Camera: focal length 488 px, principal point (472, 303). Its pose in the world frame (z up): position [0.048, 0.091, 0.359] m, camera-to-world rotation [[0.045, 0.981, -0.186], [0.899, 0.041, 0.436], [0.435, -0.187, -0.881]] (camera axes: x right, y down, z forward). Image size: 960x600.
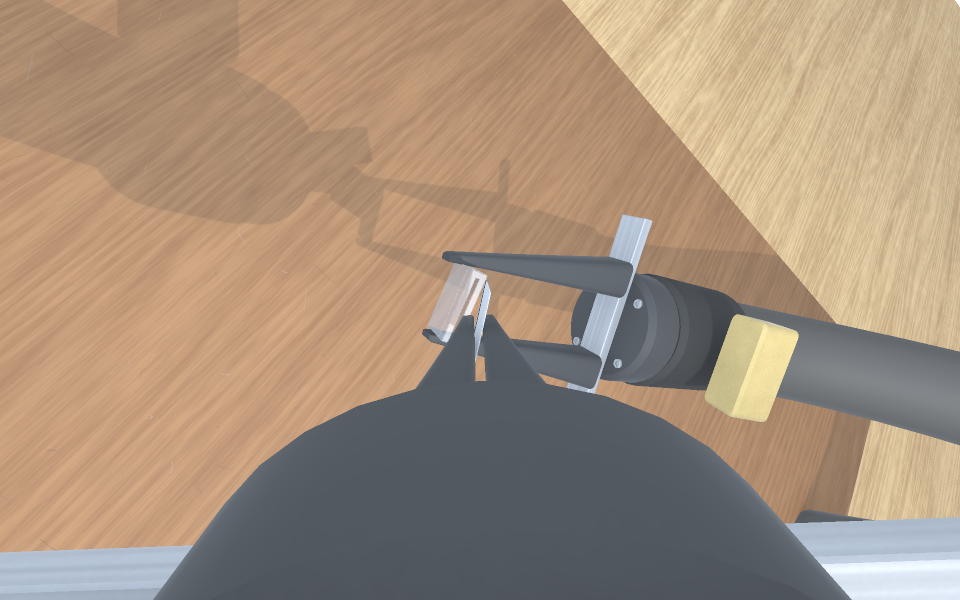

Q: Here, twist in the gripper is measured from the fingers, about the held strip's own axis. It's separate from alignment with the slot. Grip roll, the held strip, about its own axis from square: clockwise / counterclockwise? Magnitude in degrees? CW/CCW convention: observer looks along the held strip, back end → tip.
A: 15° clockwise
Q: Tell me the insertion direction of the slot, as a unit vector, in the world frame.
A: [-0.41, 0.09, -0.91]
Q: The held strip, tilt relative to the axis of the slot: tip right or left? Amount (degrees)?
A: 19° right
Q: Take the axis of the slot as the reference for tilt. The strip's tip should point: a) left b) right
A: a
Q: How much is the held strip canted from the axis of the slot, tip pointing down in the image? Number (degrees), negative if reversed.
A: 7
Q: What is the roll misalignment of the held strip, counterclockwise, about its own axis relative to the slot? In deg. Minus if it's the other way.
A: 11
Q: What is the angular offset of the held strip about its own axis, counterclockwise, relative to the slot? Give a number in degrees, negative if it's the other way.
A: 11
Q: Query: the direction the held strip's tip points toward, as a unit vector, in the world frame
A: [-0.30, 0.43, -0.85]
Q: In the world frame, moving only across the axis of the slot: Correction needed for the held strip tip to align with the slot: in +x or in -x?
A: +x
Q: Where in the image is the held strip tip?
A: (478, 311)
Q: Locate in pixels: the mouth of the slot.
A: (464, 308)
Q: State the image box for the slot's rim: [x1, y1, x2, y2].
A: [450, 278, 479, 338]
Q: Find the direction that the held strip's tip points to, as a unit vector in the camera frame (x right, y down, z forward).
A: [0.01, -0.12, 0.99]
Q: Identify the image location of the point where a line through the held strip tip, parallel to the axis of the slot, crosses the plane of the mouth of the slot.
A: (467, 303)
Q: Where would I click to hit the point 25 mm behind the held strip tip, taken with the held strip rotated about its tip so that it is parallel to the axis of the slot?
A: (503, 329)
